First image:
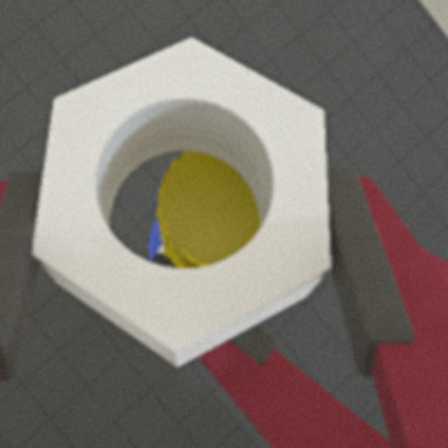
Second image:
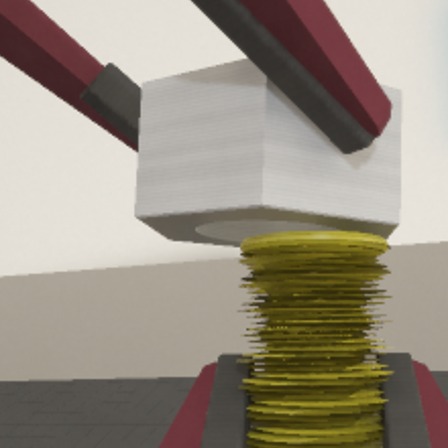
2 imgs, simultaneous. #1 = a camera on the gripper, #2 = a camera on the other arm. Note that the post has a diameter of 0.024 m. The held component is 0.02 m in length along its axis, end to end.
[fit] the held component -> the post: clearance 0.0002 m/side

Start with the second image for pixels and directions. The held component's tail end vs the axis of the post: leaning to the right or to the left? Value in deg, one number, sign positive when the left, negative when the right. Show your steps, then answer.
Leading end at (271, 233)
20 mm back along its center line: (275, 114)
If it were straight, that would be at (271, 114)
The difference has a component of 4.2 px to the right
At about 6.06 px/mm, that's 4.2 / 6.06 = 0.7 mm
Its tail end leans asin(0.7 / 20) = 2° that way, so its leading end points to the left
So: -2
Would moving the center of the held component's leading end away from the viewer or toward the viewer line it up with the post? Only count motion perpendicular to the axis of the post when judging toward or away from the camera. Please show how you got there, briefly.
The second image: leading end at (271, 233), post at (314, 241)
The first image: leading end at (184, 220), post at (226, 201)
Let g be the gap along the axis, d the offset away from the second image's camera, and s the offset to the right in the second image
s ≈ -6.7 mm
In the second image it looks 1.3 mm out along the axis: 0.99 g - 0.14 d = 1.3
In the first image it looks -6.2 mm across the axis (right is positive): -0.93 d + 0.37 s = -6.2
Solving: g = 1.9 mm, d = 4.0 mm
So: toward
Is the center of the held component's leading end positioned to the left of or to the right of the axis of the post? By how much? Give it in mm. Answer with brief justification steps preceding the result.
Leading end at (271, 233), post at (314, 241)
Gap along the axis ≈ 1.8 mm
Pushed straight on, it lands at (271, 244)
Its miss has a component of 42.5 px to the left
Scale that way ≈ 6.31 px/mm
Offset = 42.5 / 6.31 = 6.7 mm
So: 6.7 mm left
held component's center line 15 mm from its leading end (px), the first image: (184, 191)
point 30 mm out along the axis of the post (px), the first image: (236, 137)
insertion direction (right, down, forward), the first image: [0.02, 0.41, 0.91]
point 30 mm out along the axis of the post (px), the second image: (312, 56)
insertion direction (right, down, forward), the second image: [0.01, 0.99, -0.10]
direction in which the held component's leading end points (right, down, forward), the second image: [-0.03, 0.99, -0.11]
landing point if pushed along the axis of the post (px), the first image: (184, 222)
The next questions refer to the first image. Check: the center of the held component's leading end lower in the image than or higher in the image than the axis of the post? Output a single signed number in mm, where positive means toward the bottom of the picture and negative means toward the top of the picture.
3.6
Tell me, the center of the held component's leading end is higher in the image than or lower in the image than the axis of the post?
lower
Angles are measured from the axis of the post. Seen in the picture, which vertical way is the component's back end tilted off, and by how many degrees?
Up, 2°
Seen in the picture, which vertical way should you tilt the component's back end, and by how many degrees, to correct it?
Down, 2°
